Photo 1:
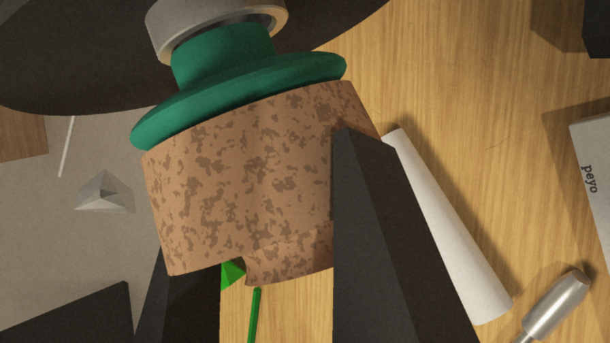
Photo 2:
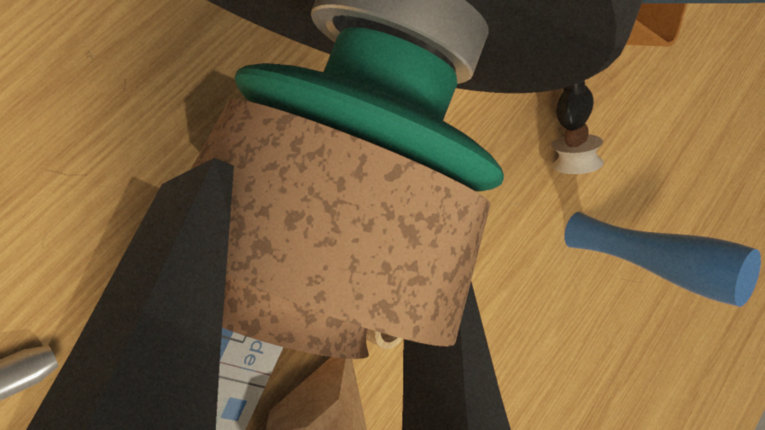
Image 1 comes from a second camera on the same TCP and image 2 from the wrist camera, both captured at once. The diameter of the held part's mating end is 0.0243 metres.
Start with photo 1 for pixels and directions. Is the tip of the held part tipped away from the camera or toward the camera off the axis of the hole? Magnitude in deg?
1° toward
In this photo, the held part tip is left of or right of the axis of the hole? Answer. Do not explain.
left
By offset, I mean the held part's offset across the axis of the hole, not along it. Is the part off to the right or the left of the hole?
It's off to the left.
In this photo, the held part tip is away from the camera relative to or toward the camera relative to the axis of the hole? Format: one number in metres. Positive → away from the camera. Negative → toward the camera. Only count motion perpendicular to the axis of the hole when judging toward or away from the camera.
-0.0021
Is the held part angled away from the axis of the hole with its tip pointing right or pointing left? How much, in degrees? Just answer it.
1° left
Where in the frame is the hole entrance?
[225, 39]
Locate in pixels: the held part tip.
[218, 44]
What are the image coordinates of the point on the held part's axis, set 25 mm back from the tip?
[255, 142]
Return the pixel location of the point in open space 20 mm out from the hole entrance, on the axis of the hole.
[253, 117]
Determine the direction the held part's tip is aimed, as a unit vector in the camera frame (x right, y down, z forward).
[-0.36, -0.93, 0.01]
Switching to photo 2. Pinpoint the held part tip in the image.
[399, 56]
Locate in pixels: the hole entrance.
[390, 48]
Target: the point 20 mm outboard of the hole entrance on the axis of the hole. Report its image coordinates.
[353, 146]
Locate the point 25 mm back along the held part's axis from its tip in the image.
[351, 179]
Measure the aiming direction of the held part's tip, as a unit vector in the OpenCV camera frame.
[0.36, -0.93, 0.02]
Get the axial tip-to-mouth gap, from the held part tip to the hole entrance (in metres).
0.0012
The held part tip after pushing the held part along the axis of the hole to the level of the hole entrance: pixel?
[401, 50]
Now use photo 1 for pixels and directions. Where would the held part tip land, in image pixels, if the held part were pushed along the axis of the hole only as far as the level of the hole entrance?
[216, 39]
